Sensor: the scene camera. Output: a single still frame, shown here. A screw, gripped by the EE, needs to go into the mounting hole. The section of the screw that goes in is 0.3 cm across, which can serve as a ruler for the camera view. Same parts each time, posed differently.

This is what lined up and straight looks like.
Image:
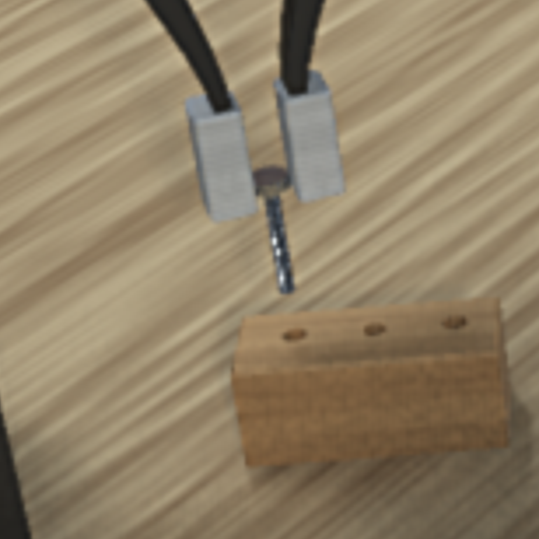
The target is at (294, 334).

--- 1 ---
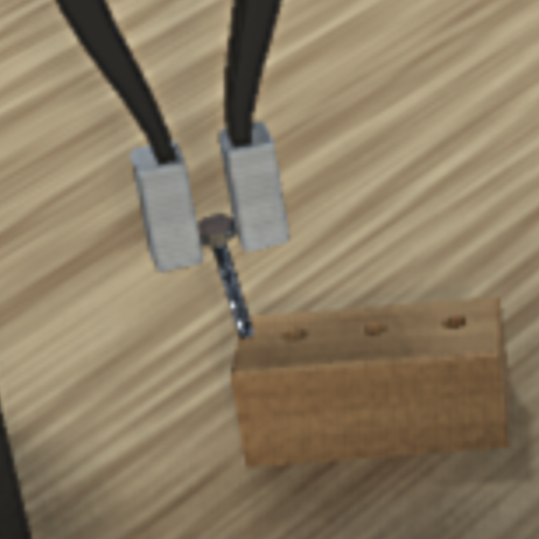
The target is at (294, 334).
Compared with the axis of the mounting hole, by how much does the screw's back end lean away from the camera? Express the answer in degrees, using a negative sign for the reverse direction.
-0.8
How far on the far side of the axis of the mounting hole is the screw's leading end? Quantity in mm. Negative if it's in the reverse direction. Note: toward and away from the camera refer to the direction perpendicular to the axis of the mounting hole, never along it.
2.5

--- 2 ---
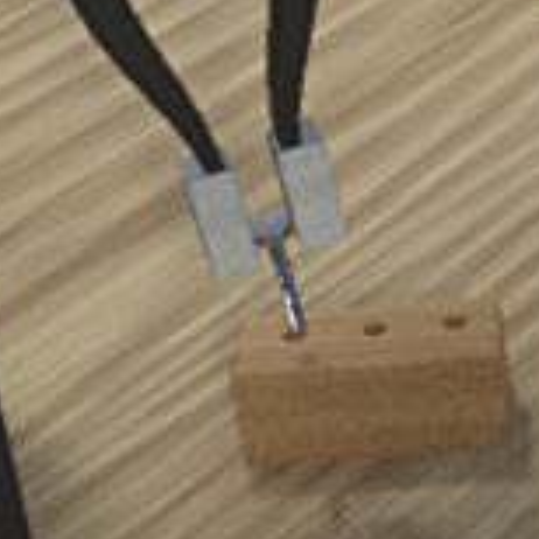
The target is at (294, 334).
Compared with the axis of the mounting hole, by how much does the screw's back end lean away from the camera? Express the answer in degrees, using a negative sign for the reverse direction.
-9.2
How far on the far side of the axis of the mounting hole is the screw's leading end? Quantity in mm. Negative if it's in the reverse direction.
-5.6

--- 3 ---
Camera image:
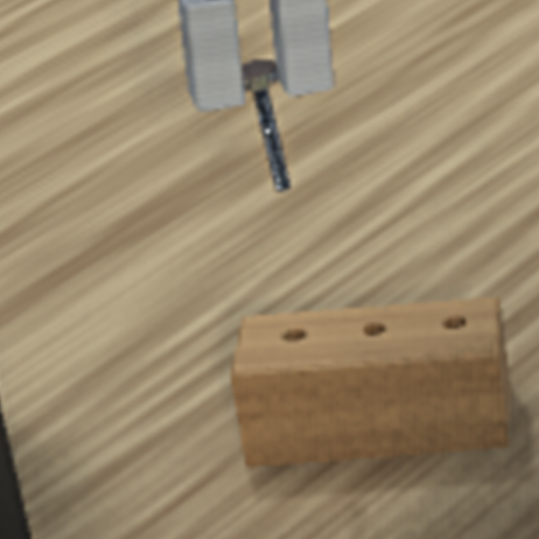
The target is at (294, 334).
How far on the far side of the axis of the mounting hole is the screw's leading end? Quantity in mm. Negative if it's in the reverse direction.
0.4

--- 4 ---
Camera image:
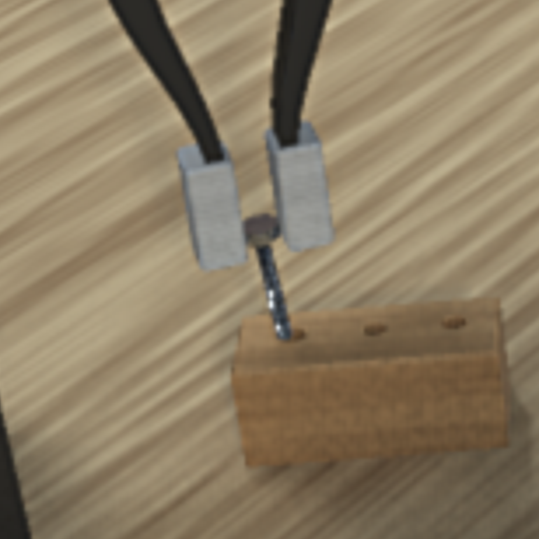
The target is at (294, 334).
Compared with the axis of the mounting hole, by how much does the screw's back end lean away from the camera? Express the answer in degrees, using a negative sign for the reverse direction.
-0.3
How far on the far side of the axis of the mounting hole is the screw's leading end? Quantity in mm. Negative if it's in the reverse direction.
-0.4

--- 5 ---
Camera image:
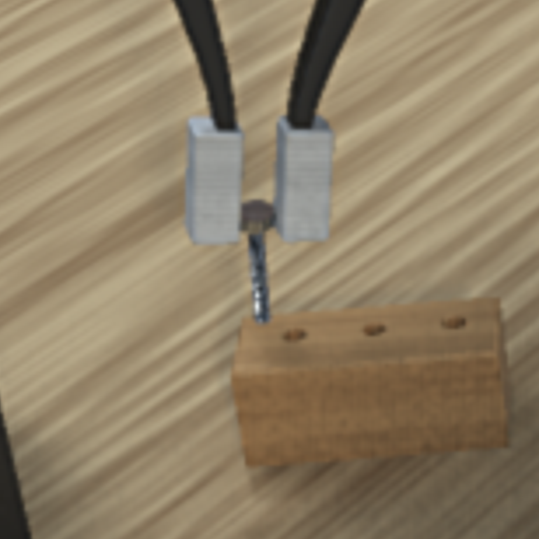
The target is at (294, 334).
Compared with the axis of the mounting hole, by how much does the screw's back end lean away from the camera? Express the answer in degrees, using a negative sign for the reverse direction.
-6.0
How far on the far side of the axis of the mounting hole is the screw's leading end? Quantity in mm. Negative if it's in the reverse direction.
-0.7

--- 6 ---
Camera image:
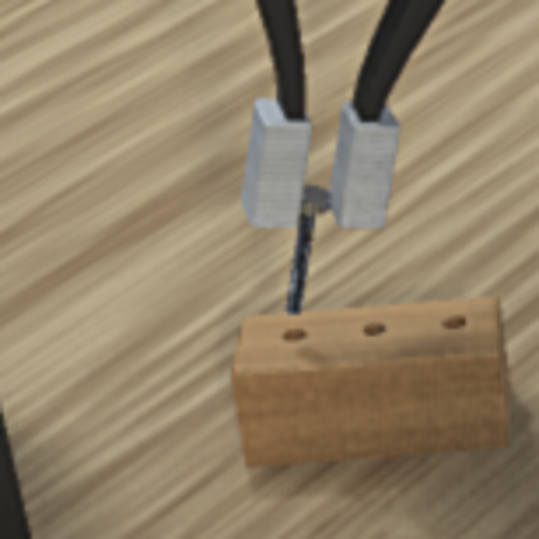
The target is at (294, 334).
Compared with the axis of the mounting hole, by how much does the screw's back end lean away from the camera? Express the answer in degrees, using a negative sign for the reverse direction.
0.8
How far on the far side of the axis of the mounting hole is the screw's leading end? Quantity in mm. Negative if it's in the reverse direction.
-2.5

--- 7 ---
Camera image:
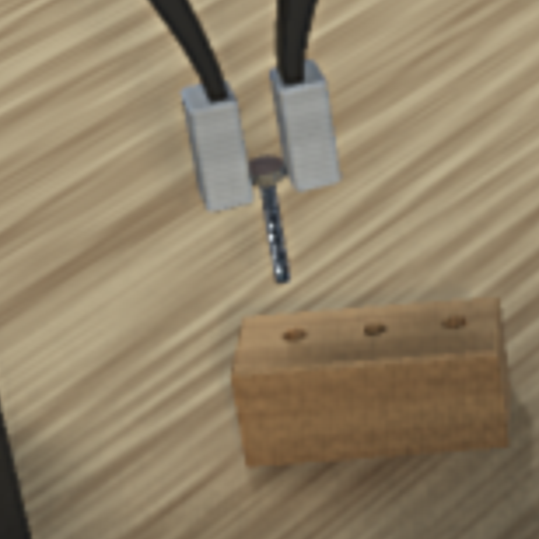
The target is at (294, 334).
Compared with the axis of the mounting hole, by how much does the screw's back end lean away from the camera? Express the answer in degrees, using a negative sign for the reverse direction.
0.0
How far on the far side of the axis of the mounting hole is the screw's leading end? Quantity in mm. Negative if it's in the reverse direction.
2.1
